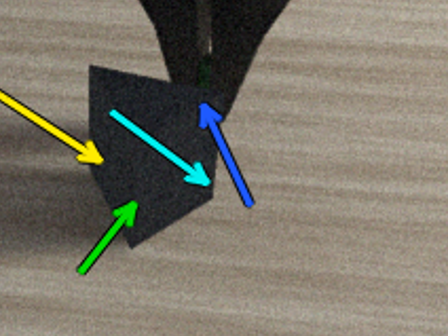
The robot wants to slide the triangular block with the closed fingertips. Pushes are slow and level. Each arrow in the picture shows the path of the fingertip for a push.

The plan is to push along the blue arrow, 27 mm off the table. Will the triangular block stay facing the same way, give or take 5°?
No
